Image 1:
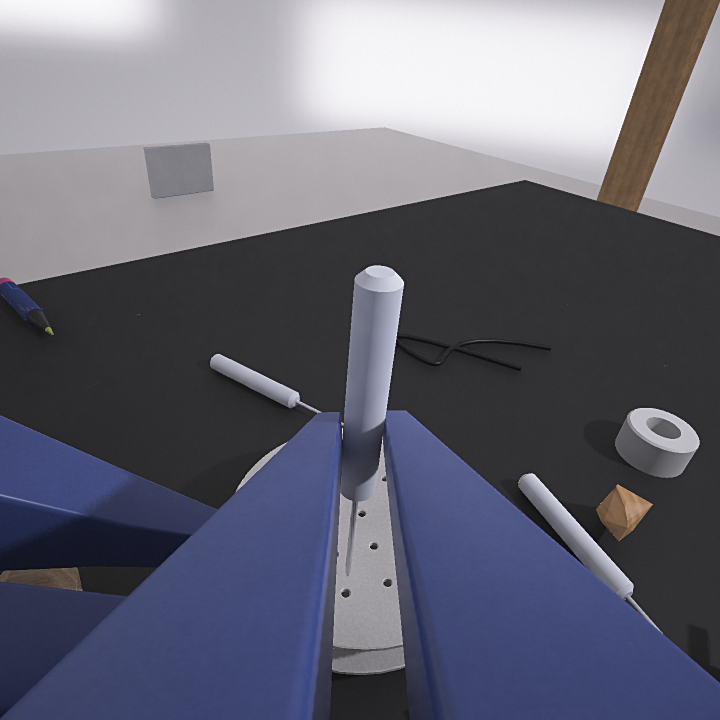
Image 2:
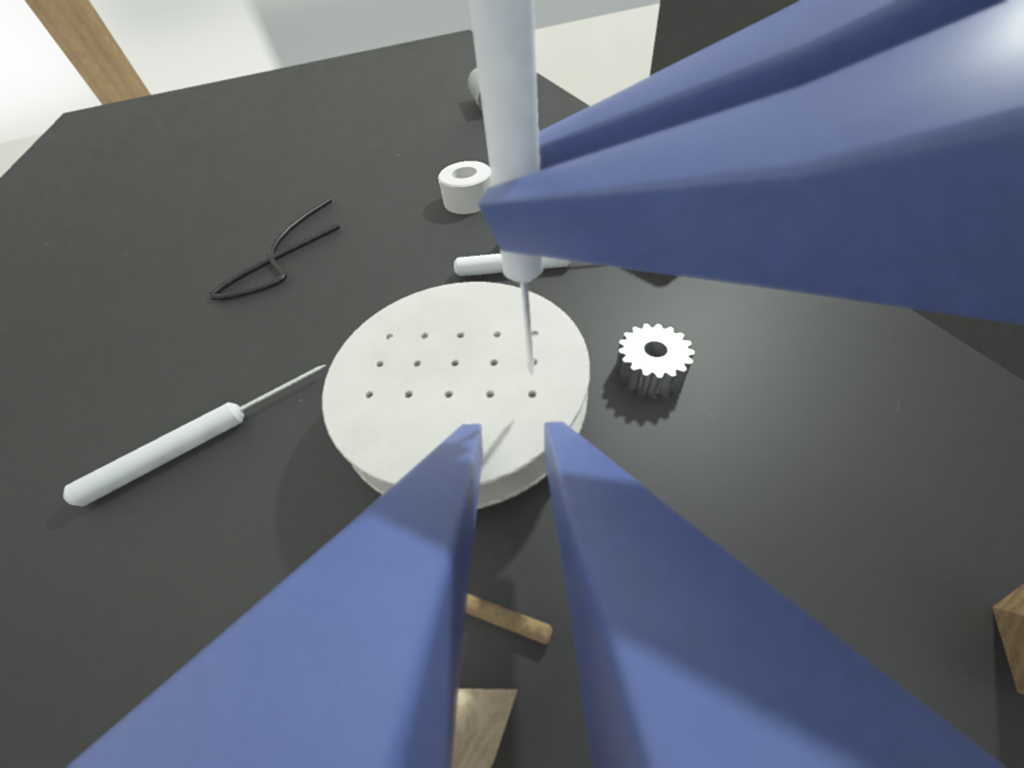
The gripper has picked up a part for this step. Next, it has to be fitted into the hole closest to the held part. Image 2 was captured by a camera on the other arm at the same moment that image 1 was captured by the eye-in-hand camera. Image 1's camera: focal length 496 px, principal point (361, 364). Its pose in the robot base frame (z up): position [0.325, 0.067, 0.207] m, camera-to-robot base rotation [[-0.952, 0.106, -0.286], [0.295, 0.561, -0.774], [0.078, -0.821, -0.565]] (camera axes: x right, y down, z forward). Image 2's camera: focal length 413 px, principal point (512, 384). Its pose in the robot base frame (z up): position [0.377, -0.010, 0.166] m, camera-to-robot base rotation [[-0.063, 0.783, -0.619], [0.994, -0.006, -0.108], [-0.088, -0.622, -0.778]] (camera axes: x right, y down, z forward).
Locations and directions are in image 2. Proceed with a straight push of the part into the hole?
Yes. It's lined up and straight, so guide it straight in.
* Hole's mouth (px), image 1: (345, 592)
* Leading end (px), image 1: (347, 576)
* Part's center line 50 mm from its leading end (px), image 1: (359, 463)
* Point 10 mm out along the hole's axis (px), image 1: (347, 574)
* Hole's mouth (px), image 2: (532, 393)
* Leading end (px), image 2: (531, 375)
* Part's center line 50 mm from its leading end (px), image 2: (520, 236)
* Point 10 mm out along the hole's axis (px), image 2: (530, 375)
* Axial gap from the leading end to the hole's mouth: 10 mm
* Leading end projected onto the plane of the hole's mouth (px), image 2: (533, 394)
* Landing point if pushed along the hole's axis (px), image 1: (345, 593)
